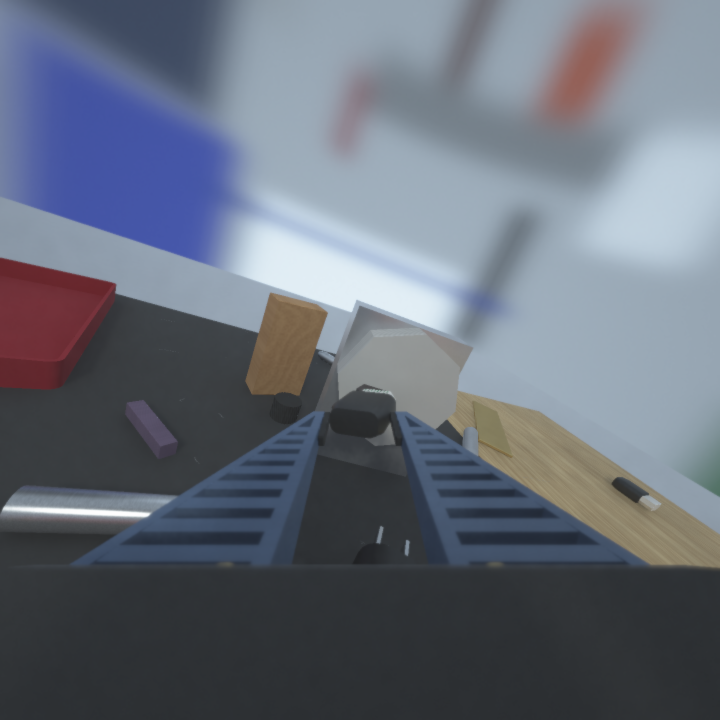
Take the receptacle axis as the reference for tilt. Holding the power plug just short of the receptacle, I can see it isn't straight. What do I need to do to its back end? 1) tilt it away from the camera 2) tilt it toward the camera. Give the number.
1
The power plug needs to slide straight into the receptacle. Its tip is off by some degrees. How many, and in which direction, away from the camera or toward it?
18 degrees, away from the camera.
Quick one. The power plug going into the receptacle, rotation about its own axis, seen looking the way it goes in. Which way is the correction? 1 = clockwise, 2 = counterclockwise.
1
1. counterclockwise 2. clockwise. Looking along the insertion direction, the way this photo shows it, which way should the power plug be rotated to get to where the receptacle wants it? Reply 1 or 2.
2
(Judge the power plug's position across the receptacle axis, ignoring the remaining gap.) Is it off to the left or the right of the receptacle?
right
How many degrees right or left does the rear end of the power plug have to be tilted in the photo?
19° right.
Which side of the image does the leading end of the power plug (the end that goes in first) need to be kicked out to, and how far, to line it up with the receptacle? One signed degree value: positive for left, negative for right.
19°
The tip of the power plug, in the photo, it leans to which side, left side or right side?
right
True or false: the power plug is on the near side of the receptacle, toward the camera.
True
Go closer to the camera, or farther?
Farther.
